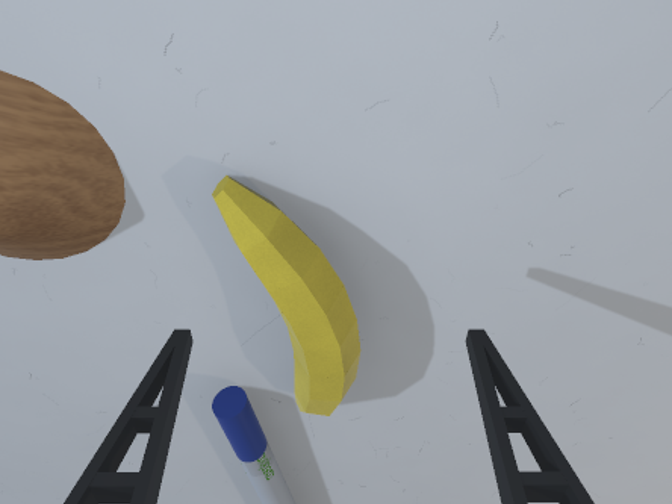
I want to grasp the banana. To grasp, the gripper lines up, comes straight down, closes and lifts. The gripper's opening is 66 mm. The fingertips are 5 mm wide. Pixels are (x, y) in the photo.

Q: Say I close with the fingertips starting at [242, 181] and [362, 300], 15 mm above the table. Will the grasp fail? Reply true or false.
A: true
